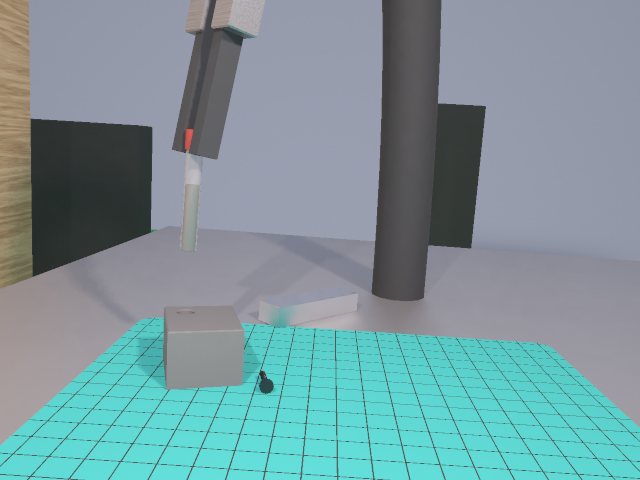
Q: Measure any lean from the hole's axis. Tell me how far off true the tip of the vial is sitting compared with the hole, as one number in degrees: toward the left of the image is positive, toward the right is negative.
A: 2°

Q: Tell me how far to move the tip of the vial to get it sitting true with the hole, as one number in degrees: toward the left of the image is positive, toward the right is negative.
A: -2°

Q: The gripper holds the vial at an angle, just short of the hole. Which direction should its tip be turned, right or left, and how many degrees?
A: Right, 2 degrees
